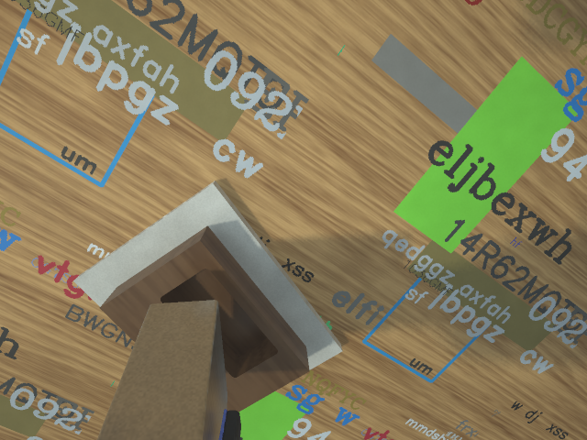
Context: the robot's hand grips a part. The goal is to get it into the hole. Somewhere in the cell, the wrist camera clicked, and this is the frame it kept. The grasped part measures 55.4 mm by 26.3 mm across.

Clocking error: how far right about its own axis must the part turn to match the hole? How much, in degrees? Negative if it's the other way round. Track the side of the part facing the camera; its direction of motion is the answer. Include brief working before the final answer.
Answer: Across its leading end, its midline runs from (160, 356) to (222, 351)
Matched to the hole, that would run from (168, 368) to (215, 339)
So it's rolled about 34° right
=> -34
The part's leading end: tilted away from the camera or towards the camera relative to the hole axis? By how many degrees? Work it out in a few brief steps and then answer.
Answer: If it were straight, the part would be seen about 41° from end-on
It's seen about 45° from end-on
Its back end leans 45 - 41 = 4° away from the camera, so its leading end points towards the camera
=> Towards, 4 deg
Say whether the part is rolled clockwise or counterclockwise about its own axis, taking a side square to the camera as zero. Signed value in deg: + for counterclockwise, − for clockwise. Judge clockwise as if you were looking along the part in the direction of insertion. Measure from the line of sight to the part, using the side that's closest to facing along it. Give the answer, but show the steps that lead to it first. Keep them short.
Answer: Across its leading end, its midline runs from (160, 356) to (222, 351)
Square to the camera, that would run from (160, 351) to (221, 357)
So it's rolled about 14° counterclockwise
=> 14
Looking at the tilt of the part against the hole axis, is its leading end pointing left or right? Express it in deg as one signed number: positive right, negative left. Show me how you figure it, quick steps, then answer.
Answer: Leading end at (191, 354)
30 mm back along its center line: (179, 419)
If it were straight, that would be at (172, 413)
The difference has a component of 8.2 px right
At about 2.95 px/mm, that's 8.2 / 2.95 = 2.8 mm
Its back end leans asin(2.8 / 30) = 5° that way, so its leading end points left
=> -5
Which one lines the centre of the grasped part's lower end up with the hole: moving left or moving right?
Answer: Right
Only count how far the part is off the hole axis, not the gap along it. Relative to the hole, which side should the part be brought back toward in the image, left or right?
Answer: Right
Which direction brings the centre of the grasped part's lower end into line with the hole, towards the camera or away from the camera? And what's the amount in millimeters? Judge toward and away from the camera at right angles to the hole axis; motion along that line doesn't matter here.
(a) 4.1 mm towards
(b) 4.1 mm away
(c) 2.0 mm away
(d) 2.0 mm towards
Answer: a
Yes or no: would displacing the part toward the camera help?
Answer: Yes
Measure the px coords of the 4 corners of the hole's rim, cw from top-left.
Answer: (158, 298), (206, 267), (279, 352), (234, 378)
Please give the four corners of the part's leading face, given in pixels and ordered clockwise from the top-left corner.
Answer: (150, 304), (217, 299), (226, 396), (169, 401)
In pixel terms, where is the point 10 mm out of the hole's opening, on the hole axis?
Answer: (218, 340)
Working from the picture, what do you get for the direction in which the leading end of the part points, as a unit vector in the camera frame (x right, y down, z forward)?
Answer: [-0.12, -0.42, 0.90]
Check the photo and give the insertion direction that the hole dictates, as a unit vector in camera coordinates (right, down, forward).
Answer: [-0.06, -0.33, 0.94]
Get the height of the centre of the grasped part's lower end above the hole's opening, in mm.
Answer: 17.2 mm
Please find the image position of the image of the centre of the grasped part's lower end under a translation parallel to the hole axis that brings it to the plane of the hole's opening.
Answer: (199, 329)
